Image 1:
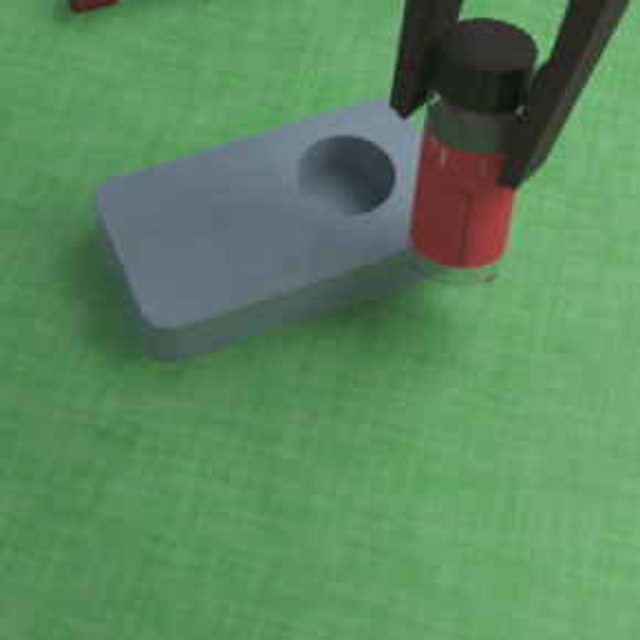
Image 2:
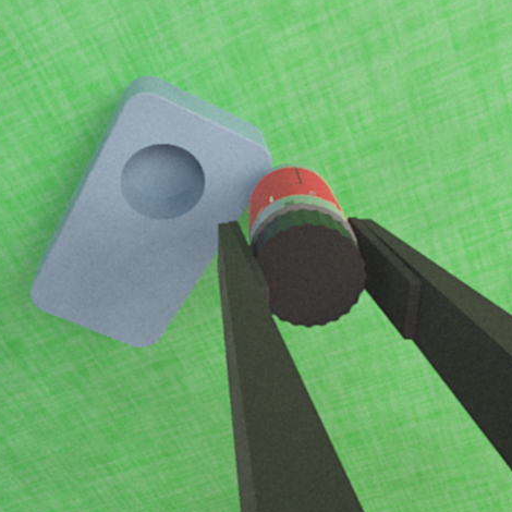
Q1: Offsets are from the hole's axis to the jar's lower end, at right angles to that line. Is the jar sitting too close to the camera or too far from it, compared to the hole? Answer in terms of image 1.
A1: Too close
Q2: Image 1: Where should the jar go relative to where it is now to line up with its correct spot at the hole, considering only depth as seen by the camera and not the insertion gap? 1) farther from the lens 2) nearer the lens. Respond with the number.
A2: 1
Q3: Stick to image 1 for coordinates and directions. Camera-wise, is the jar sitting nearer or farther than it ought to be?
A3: nearer
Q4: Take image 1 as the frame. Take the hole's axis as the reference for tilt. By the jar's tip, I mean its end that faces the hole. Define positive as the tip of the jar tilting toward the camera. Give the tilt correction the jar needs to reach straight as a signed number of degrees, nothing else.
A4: -16
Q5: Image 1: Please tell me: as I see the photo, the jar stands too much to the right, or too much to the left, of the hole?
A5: Too much to the right
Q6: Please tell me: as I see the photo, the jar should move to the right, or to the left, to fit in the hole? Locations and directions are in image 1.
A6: To the left
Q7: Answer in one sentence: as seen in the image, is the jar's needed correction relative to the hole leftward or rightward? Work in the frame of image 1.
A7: Its needed correction is leftward.
